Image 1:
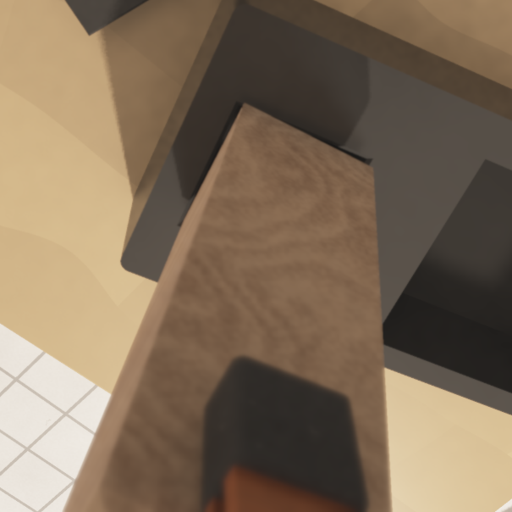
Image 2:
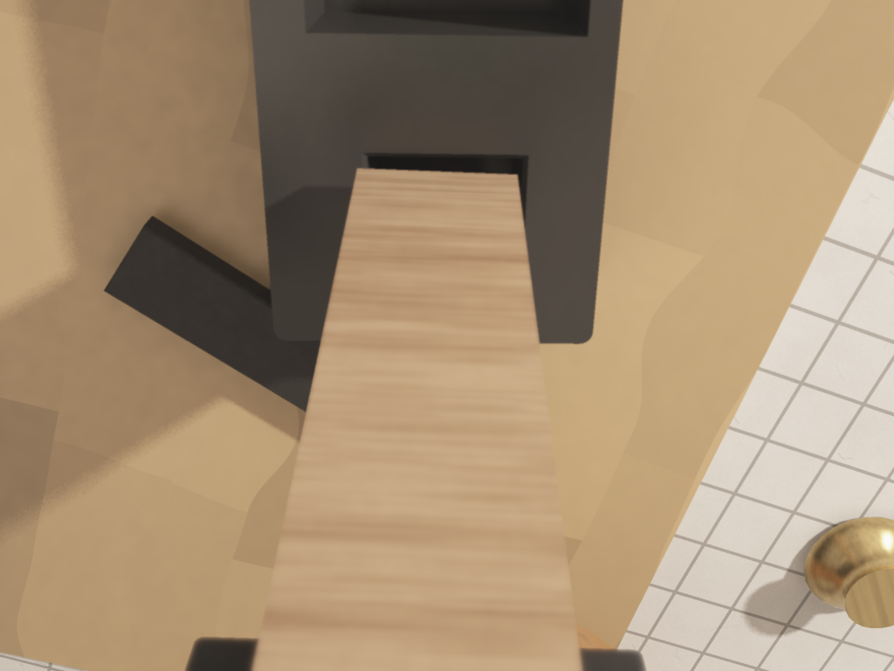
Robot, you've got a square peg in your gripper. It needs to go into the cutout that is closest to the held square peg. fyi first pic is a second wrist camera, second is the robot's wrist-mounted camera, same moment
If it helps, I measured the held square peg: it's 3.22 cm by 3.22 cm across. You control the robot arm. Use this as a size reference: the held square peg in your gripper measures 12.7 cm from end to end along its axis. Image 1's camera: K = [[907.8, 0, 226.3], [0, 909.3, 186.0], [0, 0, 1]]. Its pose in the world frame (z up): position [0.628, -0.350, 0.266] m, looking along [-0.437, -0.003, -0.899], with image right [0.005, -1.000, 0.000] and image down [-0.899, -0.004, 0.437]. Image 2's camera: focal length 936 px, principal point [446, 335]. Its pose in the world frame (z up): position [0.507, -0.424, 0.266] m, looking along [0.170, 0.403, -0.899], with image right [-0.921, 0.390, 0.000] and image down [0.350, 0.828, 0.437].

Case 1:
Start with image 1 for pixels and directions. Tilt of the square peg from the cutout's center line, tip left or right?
right
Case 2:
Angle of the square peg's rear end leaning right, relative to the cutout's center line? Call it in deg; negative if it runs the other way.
-7
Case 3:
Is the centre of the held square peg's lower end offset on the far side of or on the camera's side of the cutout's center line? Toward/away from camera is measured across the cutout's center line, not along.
camera's side
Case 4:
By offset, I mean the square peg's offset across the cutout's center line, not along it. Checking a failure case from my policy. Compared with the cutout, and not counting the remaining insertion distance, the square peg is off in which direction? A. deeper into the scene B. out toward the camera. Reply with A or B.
B
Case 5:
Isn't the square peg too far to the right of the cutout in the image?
Yes
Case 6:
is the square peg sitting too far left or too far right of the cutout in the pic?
too far right
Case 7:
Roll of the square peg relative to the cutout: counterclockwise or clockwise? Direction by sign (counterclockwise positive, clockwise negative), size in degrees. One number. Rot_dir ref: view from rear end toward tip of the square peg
-1
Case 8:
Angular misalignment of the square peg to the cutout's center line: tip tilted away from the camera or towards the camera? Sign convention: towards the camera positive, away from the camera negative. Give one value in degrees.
-5
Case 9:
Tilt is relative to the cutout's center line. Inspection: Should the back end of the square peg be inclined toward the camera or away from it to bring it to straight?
The back end should be inclined 5° away from the camera.
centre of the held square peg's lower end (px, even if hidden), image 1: [276, 192]
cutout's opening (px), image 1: [273, 192]
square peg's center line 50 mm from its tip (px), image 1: [255, 298]
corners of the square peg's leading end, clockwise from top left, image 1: [247, 108], [365, 167], [304, 271], [191, 215]
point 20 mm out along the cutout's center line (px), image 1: [277, 233]
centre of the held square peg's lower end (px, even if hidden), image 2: [434, 239]
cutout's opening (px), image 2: [444, 232]
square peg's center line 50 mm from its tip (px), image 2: [429, 382]
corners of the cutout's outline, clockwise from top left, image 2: [366, 157], [523, 159], [516, 303], [370, 301]
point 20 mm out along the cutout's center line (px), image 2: [444, 267]
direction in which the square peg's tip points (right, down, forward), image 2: [0.01, -0.56, 0.83]
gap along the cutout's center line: 3.6 mm
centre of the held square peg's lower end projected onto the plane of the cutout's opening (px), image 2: [435, 233]
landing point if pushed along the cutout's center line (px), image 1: [276, 185]
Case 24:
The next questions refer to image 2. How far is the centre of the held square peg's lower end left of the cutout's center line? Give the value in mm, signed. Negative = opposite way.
2.0
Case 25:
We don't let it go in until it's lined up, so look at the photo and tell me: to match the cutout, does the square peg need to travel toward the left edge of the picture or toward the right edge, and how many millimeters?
Toward the right edge, 2.0 mm
